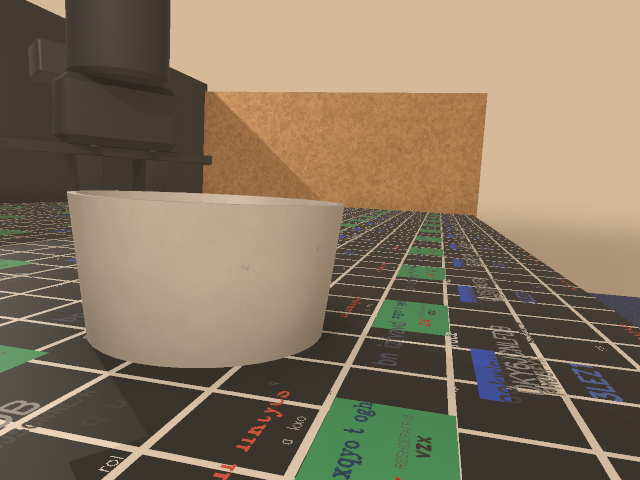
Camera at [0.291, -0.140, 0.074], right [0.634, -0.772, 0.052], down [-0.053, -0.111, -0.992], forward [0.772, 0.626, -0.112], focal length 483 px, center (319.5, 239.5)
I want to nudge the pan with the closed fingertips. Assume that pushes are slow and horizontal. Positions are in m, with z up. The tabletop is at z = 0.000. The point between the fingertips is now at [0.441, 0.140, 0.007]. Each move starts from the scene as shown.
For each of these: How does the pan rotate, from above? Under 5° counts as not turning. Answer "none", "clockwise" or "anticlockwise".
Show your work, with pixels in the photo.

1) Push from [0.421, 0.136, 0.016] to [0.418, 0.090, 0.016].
Center of mass: [211, 274]
Path: [89, 275] to [125, 290]
Looking along the push, its line passes 0.032 m right of the center of mass.
Pushing on the right turns it counterclockwise.
Answer: anticlockwise

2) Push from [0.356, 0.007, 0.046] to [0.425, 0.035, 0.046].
Center of mass: [211, 274]
Path: [75, 268] to [206, 243]
Looking along the push, its line passes 0.014 m right of the center of mass.
Pushing on the right turns it counterclockwise.
Answer: anticlockwise
